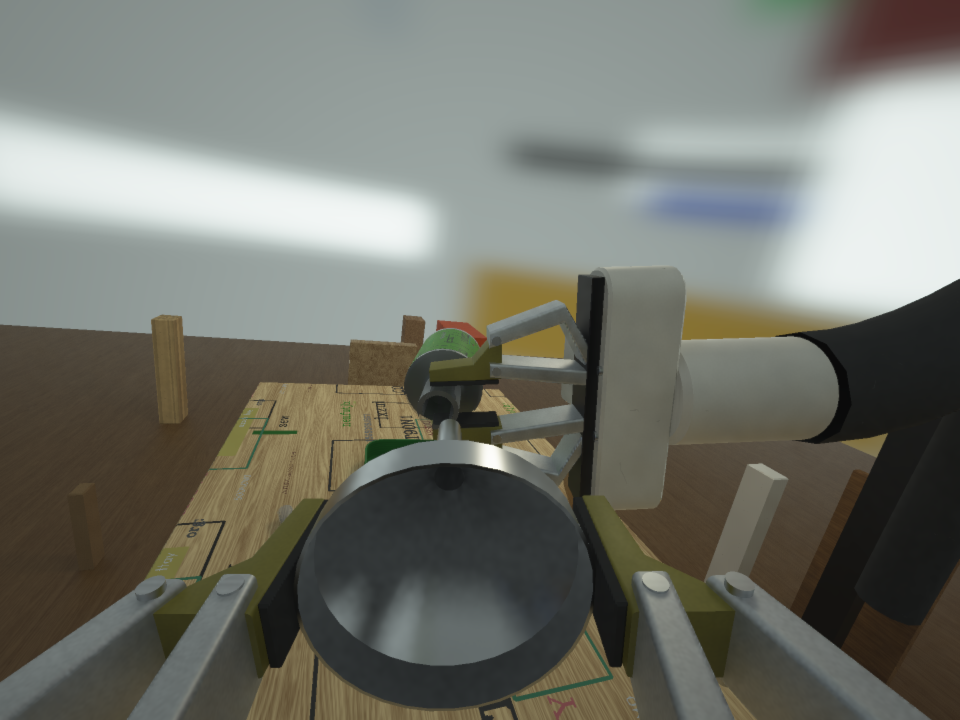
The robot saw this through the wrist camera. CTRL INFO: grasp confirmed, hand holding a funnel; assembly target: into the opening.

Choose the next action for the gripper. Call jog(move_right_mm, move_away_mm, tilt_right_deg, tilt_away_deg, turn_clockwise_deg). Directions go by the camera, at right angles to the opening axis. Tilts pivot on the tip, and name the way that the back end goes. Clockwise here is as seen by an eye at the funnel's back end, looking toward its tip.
jog(-6.9, 3.5, -3, 2, 0)
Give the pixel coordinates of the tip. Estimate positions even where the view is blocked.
(449, 429)
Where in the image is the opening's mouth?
(437, 410)
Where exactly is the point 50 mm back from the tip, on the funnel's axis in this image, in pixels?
(449, 499)
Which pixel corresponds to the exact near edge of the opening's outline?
(440, 395)
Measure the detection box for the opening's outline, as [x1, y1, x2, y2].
[422, 395, 453, 424]
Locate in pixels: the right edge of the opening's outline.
(453, 413)
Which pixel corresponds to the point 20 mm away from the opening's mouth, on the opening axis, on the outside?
(433, 428)
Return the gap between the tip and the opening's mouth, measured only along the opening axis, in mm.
25 mm
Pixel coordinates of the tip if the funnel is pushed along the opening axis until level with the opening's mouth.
(453, 406)
